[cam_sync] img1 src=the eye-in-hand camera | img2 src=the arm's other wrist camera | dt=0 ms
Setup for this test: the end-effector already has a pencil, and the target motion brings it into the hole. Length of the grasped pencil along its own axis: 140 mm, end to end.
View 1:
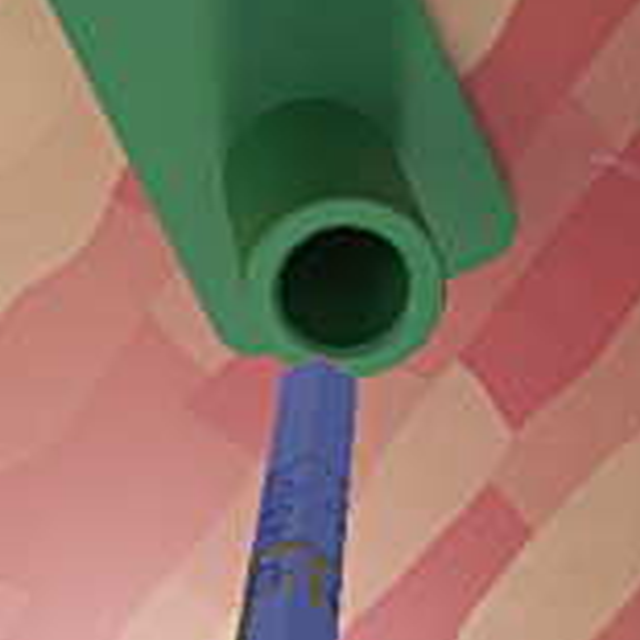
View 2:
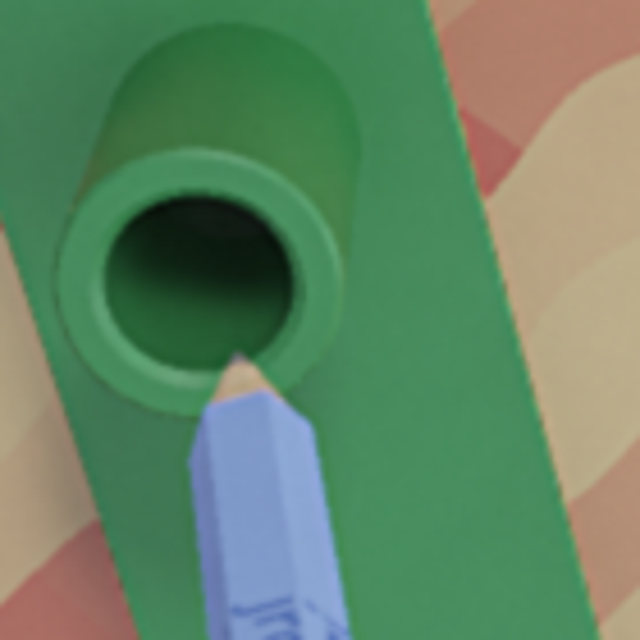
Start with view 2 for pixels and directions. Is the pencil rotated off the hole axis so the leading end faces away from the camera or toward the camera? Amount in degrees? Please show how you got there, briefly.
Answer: Leading end at (238, 358)
20 mm back along its center line: (263, 533)
If it were straight, that would be at (210, 499)
The difference has a component of 24.9 px away from the camera
At about 15.79 px/mm, that's 24.9 / 15.79 = 1.6 mm
Its tail end leans asin(1.6 / 20) = 5° that way, so its leading end points toward the camera
Answer: 5° toward
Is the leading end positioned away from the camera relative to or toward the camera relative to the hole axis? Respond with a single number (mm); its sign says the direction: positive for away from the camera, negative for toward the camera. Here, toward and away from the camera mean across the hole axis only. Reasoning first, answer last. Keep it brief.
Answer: View 2: leading end at (238, 358), hole at (197, 289)
View 1: leading end at (323, 355), hole at (345, 290)
Let g be the gap along the axis, d the offset away from view 2's camera, and s the offset to the right in view 2
s ≈ 3.6 mm
In view 2 it looks 3.7 mm out along the axis: 0.39 g + 0.92 d - 0.02 s = 3.7
In view 1 it looks 5.1 mm out along the axis: 0.43 g - 0.85 d - 0.31 s = 5.1
Solving: g = 12.3 mm, d = -1.1 mm
Answer: -1.1
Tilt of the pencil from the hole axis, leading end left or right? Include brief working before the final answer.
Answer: Leading end at (238, 358)
20 mm back along its center line: (263, 533)
If it were straight, that would be at (210, 499)
The difference has a component of 59.7 px right
At about 17.58 px/mm, that's 59.7 / 17.58 = 3.4 mm
Its tail end leans asin(3.4 / 20) = 10° that way, so its leading end points left
Answer: Left
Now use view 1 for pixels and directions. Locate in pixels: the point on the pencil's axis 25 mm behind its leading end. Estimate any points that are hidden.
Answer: (309, 467)
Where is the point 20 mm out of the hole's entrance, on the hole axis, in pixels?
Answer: (375, 384)
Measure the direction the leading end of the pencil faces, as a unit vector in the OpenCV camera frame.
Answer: [0.20, -0.16, 0.97]
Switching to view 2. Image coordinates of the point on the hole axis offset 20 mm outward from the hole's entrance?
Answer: (167, 412)
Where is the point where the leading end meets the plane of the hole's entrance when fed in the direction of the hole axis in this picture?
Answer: (252, 285)
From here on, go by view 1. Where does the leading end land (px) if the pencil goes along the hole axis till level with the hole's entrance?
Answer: (308, 299)
